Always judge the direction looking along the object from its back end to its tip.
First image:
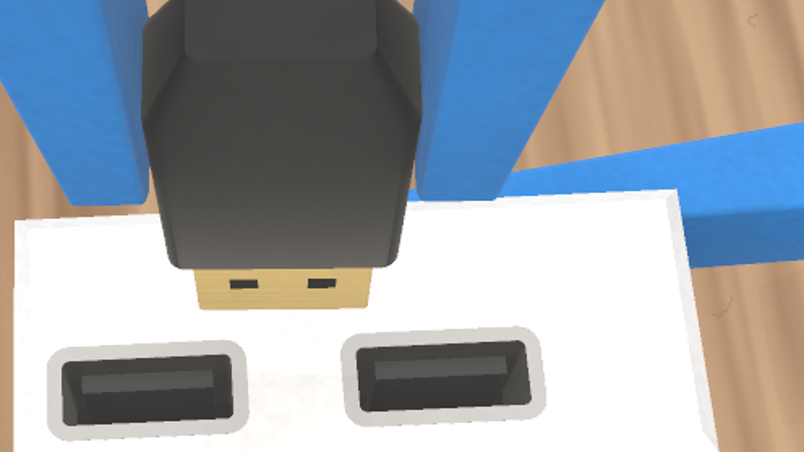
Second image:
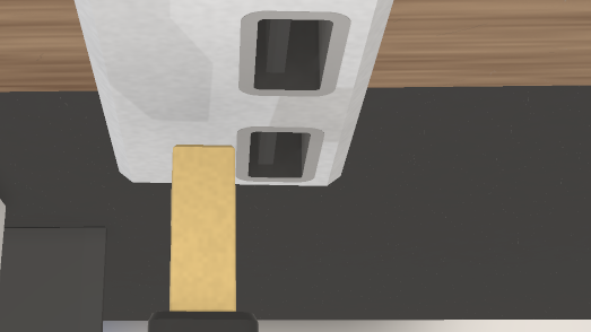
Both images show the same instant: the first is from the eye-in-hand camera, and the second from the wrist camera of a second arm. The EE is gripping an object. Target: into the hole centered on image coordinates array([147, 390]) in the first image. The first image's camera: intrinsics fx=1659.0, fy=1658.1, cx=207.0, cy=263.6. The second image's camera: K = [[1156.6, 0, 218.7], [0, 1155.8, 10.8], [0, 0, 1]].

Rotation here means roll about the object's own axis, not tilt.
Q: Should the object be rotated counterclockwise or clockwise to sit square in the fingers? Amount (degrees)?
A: 0°
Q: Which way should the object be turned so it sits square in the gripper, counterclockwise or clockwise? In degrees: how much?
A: 0°
